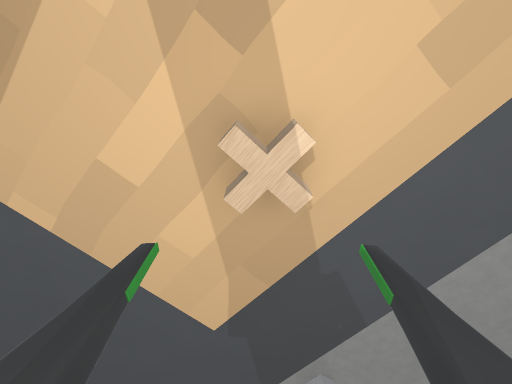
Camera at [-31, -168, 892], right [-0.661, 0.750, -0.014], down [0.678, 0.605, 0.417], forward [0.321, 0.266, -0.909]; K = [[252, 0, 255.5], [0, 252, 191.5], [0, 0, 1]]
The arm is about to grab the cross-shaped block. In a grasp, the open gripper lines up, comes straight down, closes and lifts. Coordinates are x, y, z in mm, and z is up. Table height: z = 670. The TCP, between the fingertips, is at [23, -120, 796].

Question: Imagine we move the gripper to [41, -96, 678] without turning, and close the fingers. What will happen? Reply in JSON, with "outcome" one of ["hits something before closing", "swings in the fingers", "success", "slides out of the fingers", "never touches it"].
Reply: {"outcome": "slides out of the fingers"}

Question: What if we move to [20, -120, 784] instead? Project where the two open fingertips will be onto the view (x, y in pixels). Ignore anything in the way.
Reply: [170, 228] and [357, 229]

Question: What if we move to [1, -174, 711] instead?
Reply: [152, 108] and [289, 108]

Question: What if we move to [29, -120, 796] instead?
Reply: [152, 253] and [349, 255]

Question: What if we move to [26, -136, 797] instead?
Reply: [122, 232] and [331, 234]

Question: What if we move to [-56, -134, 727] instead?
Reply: [250, 83] and [408, 83]

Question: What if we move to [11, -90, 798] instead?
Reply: [223, 267] and [421, 269]

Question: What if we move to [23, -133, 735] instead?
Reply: [174, 179] and [313, 180]

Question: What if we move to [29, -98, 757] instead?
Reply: [204, 232] and [352, 233]
